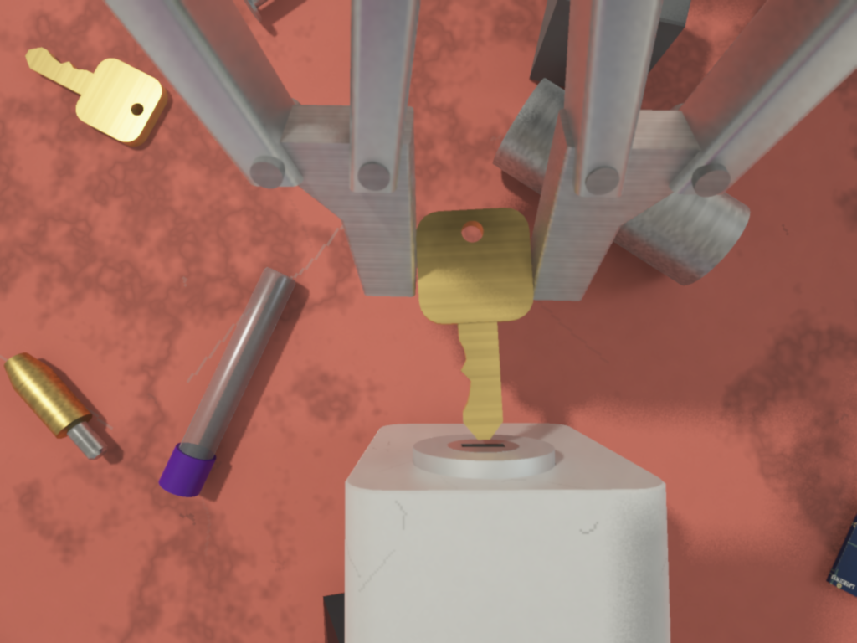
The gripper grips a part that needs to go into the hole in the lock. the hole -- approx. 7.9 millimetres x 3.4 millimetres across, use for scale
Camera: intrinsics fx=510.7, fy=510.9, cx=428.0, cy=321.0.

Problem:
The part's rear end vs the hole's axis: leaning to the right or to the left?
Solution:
Left
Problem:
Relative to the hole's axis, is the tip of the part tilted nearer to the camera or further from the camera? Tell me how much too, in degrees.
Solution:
Nearer, 1 degree
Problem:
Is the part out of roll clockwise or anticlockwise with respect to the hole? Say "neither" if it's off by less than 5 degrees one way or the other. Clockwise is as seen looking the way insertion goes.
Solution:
neither
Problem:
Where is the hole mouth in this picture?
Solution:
(482, 445)
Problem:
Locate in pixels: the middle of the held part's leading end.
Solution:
(483, 438)
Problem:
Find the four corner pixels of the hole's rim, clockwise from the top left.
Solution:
(460, 444), (503, 443), (505, 447), (462, 447)
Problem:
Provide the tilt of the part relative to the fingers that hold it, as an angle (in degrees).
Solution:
56 degrees
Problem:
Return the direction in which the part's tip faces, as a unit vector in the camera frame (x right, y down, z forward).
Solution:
[0.05, 1.00, -0.07]
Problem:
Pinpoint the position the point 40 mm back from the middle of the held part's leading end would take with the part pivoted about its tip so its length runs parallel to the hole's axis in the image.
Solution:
(480, 221)
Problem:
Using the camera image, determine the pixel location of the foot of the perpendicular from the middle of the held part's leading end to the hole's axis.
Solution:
(482, 437)
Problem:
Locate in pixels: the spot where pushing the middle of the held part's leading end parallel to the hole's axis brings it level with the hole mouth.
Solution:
(483, 446)
